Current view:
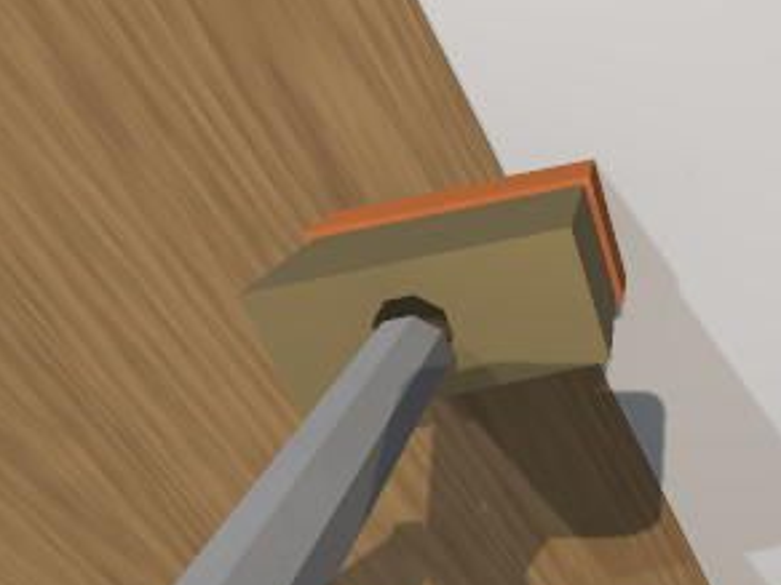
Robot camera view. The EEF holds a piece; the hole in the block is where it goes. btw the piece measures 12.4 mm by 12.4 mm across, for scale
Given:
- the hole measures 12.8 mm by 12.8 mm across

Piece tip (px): (411, 351)
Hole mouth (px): (413, 331)
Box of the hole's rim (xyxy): [373, 295, 452, 364]
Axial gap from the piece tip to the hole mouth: 4 mm
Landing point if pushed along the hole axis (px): (417, 341)
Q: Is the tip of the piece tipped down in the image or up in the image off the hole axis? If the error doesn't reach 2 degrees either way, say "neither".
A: neither
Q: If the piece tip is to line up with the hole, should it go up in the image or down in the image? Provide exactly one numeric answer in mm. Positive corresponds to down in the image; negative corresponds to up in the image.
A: -2
